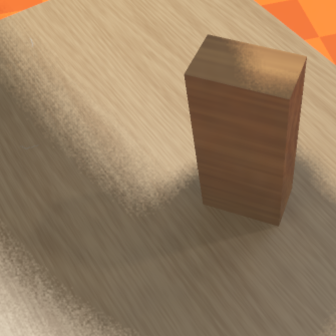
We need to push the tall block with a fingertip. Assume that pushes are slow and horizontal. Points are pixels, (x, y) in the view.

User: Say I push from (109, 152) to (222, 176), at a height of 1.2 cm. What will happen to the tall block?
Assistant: It slides along with almost no turn.

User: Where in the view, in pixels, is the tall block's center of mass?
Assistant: (247, 141)

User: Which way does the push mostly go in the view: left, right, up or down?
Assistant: right
